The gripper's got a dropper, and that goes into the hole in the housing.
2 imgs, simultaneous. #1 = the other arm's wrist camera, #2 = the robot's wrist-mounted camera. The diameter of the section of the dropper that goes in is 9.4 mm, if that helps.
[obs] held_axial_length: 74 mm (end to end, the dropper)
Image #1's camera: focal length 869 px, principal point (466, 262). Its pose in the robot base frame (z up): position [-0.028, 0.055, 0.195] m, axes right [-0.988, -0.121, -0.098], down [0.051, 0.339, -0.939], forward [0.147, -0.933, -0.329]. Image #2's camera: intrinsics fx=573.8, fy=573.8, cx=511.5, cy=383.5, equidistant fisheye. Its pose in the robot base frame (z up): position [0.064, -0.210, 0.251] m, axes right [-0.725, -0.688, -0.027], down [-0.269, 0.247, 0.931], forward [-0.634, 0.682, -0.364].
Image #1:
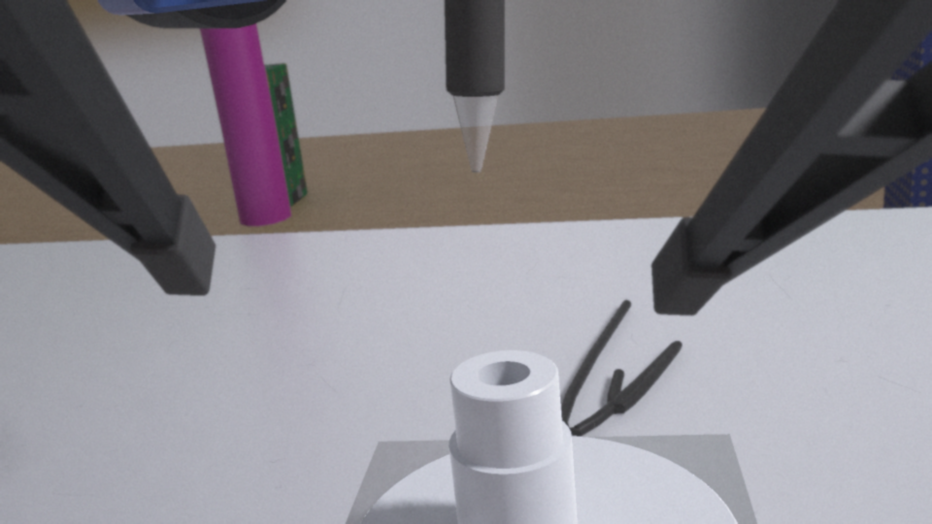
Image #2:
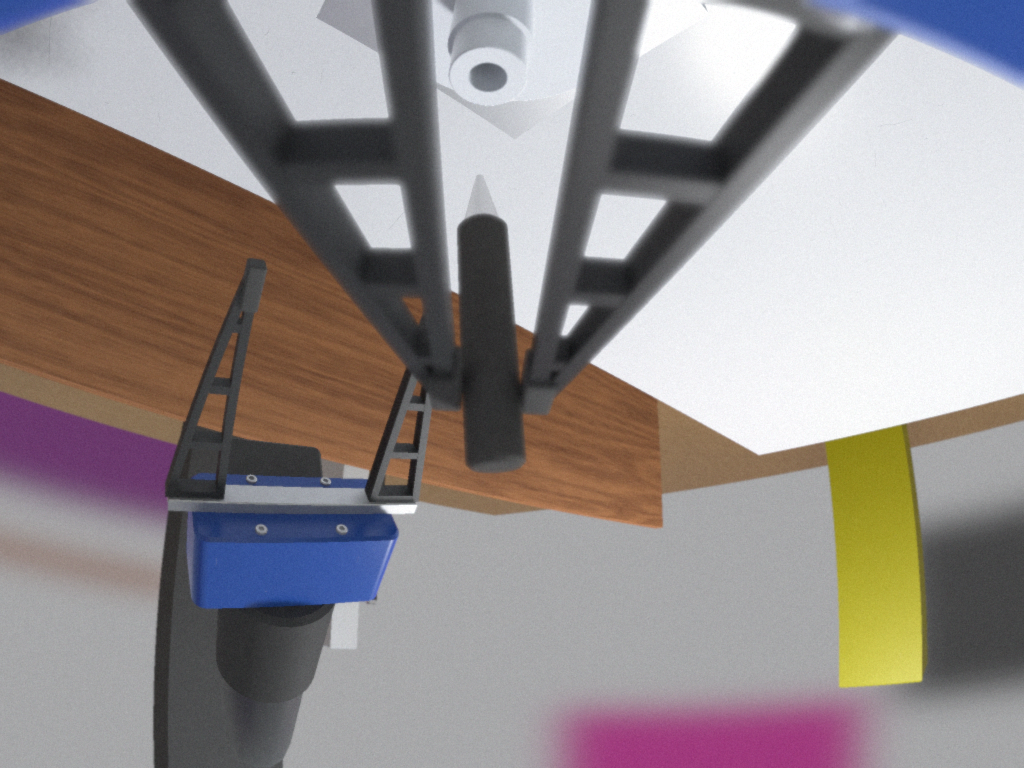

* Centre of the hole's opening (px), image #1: (503, 373)
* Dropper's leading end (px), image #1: (476, 171)
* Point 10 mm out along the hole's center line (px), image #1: (499, 332)
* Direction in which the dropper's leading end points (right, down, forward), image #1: [0.01, 0.96, 0.29]
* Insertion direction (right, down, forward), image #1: [0.10, 0.94, 0.33]
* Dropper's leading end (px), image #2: (479, 176)
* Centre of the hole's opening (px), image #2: (487, 77)
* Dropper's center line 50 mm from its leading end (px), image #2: (489, 356)
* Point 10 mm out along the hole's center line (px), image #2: (486, 97)
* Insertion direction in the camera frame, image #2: [0.03, -0.93, 0.36]
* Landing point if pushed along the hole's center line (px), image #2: (488, 68)
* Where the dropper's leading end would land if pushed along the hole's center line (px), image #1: (495, 367)

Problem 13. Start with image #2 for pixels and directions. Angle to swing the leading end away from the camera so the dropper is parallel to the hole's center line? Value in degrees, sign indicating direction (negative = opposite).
0

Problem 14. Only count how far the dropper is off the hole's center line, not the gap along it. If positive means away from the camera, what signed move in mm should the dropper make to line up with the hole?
+4 mm

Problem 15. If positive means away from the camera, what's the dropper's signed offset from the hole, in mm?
-4 mm

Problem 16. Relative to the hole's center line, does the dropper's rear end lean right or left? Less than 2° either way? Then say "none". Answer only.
Right

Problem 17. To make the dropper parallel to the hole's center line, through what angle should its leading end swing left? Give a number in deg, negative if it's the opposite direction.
-6

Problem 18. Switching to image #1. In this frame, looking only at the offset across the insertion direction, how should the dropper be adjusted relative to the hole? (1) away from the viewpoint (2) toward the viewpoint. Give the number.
2

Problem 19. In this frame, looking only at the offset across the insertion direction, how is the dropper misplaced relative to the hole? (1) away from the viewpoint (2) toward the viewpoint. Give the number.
1

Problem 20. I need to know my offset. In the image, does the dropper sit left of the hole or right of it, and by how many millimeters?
Left of it, 2 mm

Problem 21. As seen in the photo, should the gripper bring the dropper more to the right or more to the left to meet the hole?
It should bring it more to the right.
